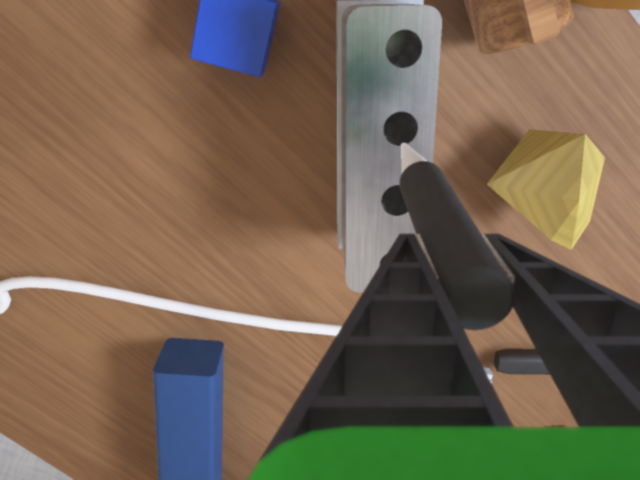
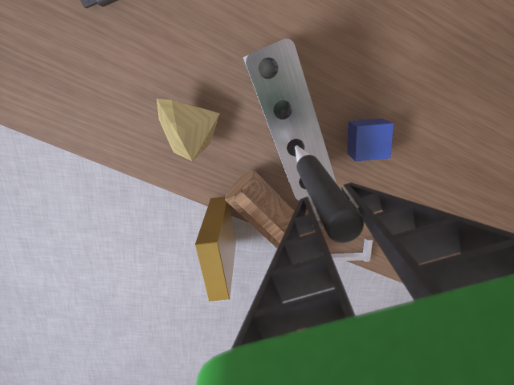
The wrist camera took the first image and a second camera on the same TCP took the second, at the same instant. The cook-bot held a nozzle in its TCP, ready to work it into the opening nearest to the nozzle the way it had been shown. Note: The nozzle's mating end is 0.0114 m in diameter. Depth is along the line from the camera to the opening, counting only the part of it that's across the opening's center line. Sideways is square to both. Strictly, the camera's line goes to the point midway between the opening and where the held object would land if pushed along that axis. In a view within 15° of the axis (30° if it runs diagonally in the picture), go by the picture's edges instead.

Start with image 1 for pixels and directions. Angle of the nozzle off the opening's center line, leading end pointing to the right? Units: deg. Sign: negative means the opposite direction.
1

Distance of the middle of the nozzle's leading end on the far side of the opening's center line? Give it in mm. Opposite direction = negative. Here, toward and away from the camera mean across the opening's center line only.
2.9

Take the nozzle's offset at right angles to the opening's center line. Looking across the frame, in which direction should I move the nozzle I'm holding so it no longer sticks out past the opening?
To the right.

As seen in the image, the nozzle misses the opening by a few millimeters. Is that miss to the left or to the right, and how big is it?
To the left, 2.1 mm
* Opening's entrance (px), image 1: (400, 128)
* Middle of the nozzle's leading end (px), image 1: (403, 145)
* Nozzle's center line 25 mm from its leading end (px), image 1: (413, 164)
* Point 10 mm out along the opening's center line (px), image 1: (404, 134)
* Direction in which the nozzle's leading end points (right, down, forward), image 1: [0.02, -0.40, 0.92]
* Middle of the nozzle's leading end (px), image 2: (296, 147)
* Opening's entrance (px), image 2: (295, 147)
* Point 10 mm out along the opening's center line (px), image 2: (297, 151)
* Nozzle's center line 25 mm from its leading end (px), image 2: (302, 157)
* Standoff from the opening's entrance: 12.2 mm
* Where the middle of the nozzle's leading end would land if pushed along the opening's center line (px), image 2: (294, 143)
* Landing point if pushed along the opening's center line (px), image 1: (399, 138)

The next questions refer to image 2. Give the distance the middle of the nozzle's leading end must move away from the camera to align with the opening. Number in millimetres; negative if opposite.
3.5
